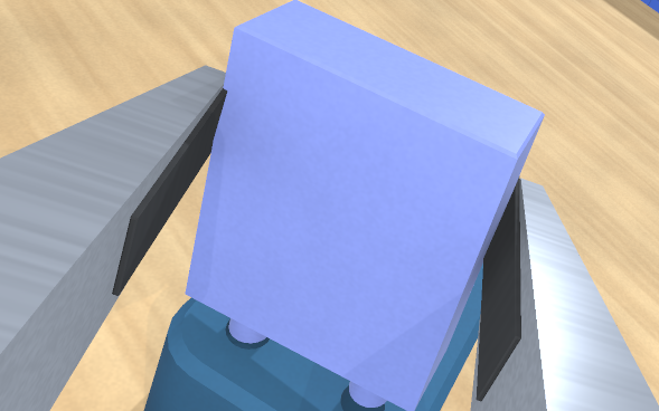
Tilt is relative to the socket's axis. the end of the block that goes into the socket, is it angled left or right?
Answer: right
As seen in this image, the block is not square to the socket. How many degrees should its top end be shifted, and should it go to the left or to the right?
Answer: 5 degrees, to the right
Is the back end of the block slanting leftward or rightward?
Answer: It slants leftward.
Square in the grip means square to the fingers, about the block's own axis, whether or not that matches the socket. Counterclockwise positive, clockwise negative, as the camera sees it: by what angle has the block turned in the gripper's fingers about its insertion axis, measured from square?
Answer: -18°
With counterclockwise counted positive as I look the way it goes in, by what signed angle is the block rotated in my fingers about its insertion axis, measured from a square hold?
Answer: -18°
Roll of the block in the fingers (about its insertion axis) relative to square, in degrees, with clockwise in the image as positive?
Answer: 18°
